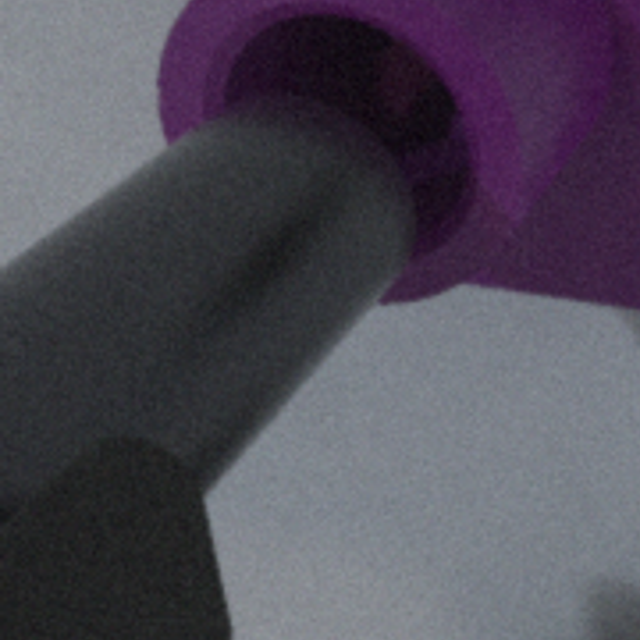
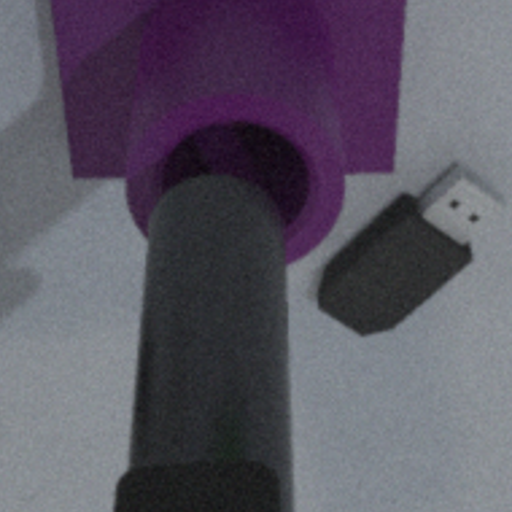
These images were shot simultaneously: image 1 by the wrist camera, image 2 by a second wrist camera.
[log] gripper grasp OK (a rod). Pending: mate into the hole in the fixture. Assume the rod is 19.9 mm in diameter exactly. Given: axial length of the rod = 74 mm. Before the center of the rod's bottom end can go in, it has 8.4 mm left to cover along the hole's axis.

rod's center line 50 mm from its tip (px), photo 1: [41, 443]
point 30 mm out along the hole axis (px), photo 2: [233, 319]
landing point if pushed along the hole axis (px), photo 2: [217, 190]
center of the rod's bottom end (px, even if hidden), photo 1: [311, 195]
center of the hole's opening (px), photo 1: [342, 139]
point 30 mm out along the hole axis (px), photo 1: [212, 254]
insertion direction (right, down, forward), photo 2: [0.02, -0.68, 0.73]

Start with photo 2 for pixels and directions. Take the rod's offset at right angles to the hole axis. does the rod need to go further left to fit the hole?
no

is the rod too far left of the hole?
yes

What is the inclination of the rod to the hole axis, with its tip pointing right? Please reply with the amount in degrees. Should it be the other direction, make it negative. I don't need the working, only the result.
0.0

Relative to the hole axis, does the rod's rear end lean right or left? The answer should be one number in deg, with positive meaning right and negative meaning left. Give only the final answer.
0.0
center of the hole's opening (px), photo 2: [235, 190]
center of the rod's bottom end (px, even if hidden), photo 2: [216, 223]
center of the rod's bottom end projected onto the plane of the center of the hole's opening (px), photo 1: [343, 166]

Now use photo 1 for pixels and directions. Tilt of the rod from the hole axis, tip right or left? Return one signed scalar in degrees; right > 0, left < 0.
0.0
